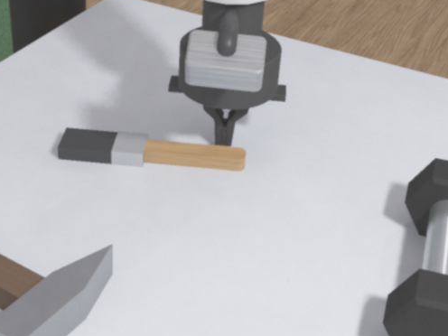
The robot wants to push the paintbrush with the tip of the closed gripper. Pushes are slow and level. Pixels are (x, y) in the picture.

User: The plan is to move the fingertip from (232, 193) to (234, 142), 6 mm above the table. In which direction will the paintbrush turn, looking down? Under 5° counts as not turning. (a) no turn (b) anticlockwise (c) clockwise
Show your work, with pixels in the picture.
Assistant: In the picture, it goes mostly up.
The center of mass is at (143, 150).
The push's line passes right of the center of mass.
Pushing up, right of the center of mass, turns it counterclockwise.
Answer: b
